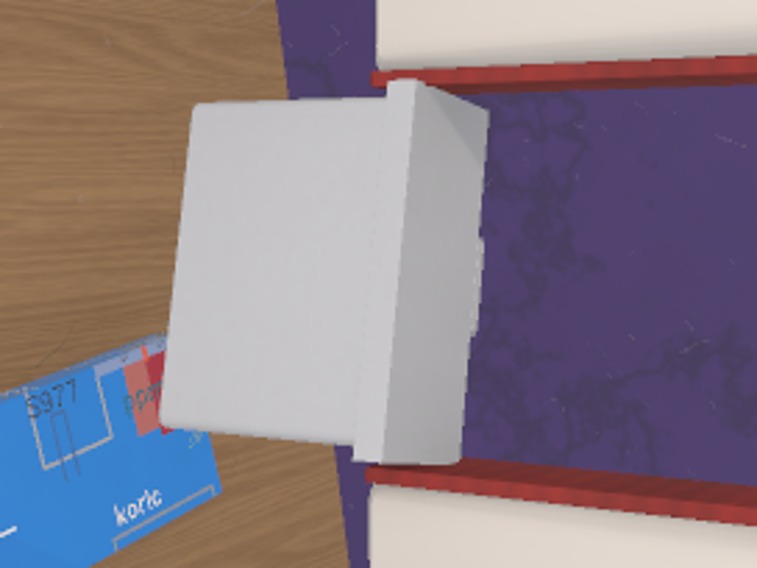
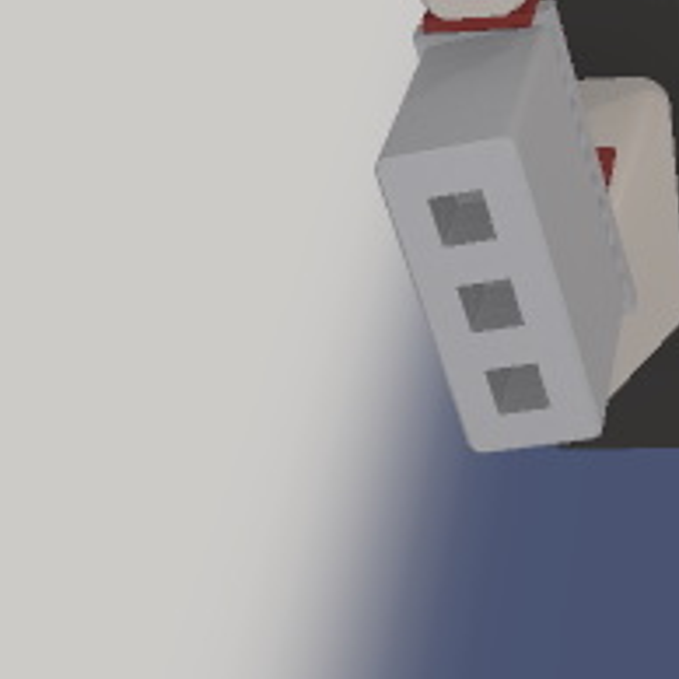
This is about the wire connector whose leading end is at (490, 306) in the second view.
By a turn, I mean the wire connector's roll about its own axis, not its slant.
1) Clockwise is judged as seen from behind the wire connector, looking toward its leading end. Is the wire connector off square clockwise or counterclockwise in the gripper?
Clockwise
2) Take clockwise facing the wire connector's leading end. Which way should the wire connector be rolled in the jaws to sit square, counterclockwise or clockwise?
Clockwise
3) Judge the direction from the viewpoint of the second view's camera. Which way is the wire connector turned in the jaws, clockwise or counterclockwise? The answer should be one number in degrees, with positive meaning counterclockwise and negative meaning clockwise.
8
